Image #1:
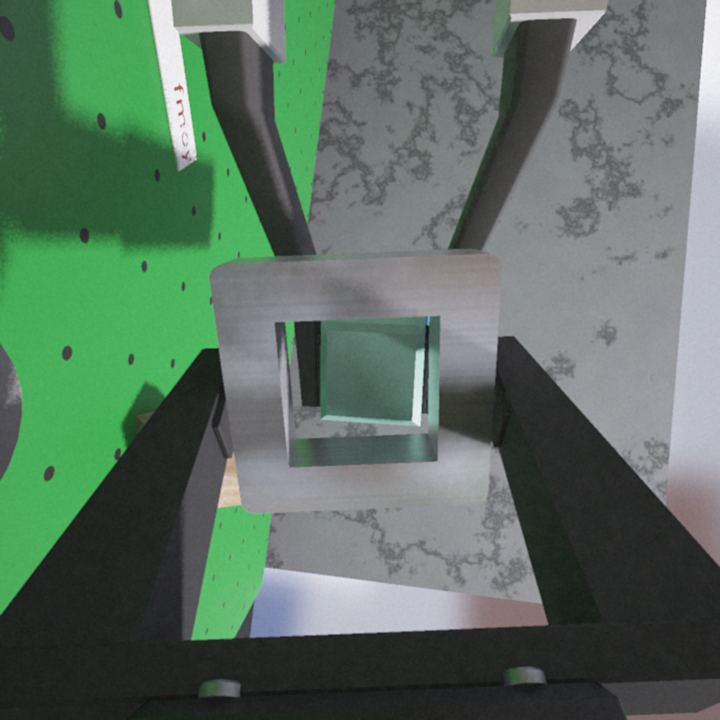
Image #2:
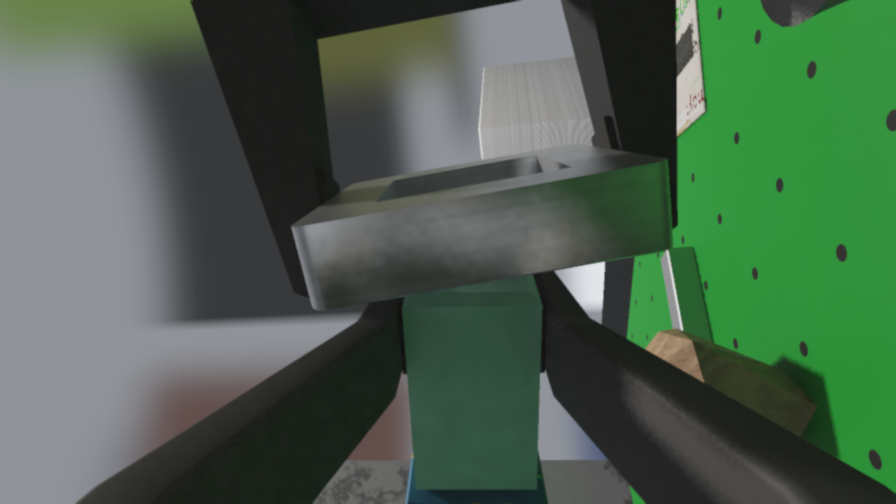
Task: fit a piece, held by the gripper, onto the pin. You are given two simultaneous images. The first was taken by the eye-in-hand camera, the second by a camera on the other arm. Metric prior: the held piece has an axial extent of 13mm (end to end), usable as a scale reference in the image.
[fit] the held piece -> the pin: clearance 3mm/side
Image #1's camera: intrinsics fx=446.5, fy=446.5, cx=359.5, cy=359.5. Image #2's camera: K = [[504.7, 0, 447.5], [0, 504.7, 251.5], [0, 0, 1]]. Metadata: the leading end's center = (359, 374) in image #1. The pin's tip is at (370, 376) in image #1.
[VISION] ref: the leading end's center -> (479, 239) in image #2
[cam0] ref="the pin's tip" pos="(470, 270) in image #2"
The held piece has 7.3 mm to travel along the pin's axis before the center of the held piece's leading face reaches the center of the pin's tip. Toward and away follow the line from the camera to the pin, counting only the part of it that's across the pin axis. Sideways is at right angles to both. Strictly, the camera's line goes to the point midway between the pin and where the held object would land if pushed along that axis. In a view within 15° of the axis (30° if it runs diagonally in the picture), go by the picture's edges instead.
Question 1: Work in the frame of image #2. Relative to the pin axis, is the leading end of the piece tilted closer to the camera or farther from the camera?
Closer

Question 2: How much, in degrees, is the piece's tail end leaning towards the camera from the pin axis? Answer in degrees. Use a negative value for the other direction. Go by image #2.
-5

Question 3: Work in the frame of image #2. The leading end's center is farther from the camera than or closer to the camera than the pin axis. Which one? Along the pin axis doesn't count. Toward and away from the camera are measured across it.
Closer

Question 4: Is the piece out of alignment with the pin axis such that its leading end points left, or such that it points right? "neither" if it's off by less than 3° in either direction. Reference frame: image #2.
Right

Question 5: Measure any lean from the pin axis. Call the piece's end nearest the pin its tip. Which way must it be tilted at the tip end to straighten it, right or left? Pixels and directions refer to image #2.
left

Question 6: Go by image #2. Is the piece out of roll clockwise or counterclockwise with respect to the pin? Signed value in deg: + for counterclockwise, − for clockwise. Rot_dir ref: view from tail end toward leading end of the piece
3

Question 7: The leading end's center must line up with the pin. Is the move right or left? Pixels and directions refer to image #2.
Left

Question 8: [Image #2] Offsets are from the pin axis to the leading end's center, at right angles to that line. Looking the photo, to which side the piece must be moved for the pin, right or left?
Left

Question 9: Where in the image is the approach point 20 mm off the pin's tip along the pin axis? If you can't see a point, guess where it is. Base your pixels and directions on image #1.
(359, 401)

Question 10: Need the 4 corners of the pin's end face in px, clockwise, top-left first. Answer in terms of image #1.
(326, 330), (417, 334), (412, 421), (326, 415)

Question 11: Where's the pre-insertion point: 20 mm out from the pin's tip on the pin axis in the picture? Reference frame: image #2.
(468, 172)

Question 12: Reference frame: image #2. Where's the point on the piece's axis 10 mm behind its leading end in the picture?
(470, 189)

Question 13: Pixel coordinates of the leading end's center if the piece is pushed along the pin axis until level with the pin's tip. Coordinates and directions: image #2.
(479, 274)

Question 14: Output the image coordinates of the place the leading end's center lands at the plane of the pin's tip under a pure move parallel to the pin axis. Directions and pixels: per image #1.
(363, 366)
